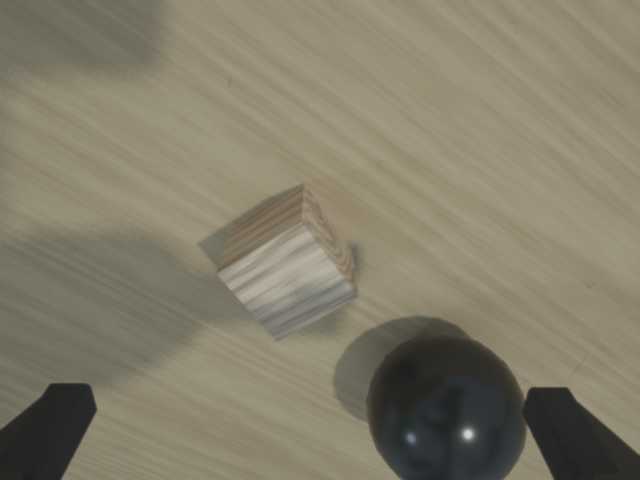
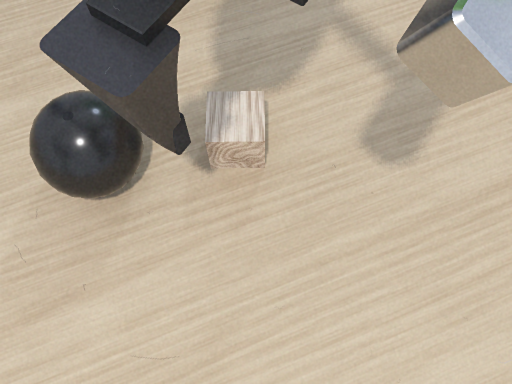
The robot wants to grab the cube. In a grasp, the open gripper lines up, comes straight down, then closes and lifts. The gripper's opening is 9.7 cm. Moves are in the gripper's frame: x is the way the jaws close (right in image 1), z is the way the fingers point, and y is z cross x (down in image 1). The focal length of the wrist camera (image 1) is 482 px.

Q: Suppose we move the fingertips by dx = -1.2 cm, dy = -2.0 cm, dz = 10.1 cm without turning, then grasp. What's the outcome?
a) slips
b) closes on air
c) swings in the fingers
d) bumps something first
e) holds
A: b

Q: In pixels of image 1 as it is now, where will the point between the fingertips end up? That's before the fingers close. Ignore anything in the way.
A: [283, 168]

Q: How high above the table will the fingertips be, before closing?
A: 0.8 cm

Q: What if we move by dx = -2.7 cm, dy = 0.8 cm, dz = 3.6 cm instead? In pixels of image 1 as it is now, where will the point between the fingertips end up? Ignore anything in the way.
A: [220, 327]
